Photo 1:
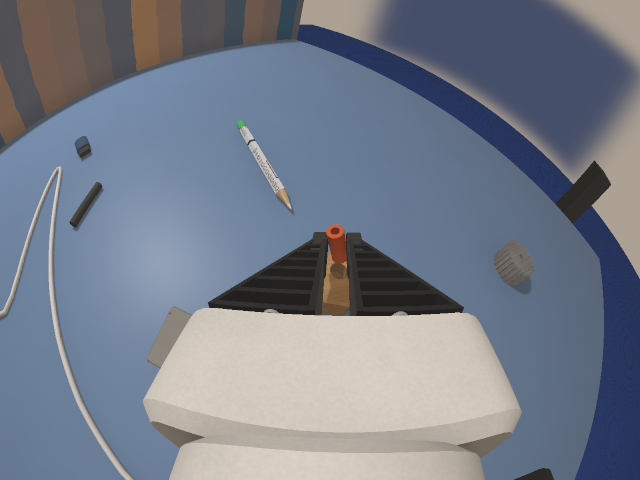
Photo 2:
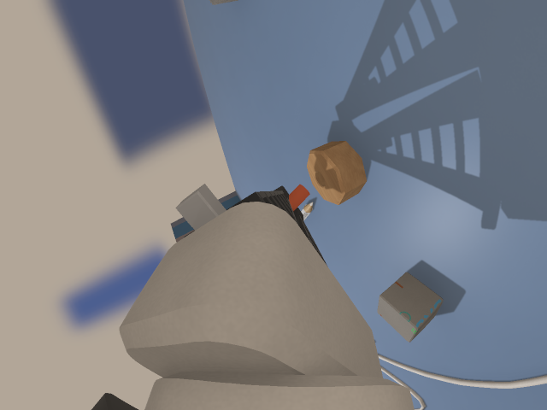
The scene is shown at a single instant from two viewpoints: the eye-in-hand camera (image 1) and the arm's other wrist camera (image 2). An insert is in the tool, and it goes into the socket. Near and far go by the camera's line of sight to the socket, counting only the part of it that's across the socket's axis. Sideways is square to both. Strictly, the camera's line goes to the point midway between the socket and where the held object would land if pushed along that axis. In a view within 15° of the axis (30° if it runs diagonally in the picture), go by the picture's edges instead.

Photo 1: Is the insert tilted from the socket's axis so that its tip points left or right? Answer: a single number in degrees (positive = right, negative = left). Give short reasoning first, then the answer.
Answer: Tip at [339, 257]
20 mm back along its center line: [336, 236]
If it were straight, that would be at [349, 238]
The difference has a component of 12.7 px left
At about 1.88 px/mm, that's 12.7 / 1.88 = 6.8 mm
Its tail end leans asin(6.8 / 20) = 20° that way, so its tip points right
Answer: 20
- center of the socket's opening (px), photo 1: [339, 270]
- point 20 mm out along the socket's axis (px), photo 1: [347, 254]
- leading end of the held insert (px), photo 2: [304, 189]
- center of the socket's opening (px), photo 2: [319, 179]
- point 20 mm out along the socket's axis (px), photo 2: [293, 192]
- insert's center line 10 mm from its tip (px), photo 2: [294, 200]
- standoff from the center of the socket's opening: 11.4 mm
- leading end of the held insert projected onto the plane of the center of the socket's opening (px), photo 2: [318, 182]
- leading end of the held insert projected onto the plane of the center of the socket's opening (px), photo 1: [335, 266]

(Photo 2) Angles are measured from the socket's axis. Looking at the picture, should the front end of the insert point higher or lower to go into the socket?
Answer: lower
